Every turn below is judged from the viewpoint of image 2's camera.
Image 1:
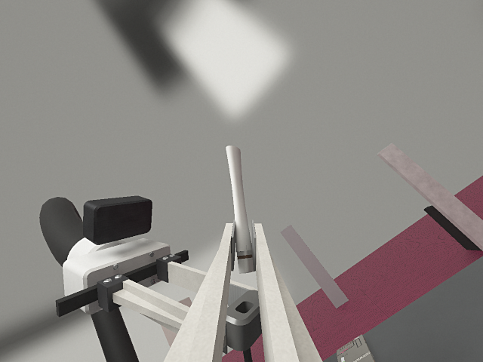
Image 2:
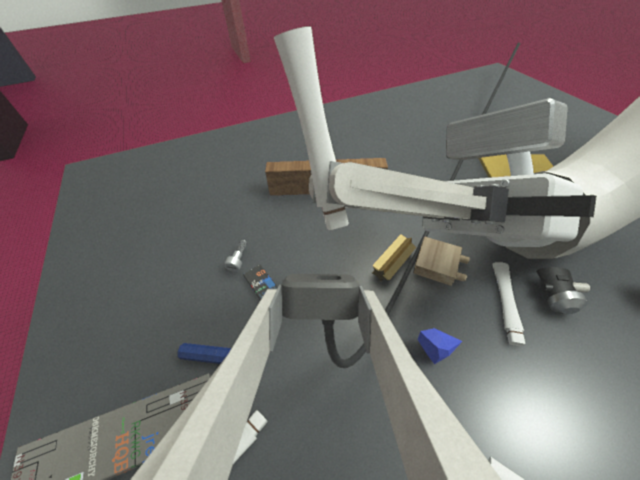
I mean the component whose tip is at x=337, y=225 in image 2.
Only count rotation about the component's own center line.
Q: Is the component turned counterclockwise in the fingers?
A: No
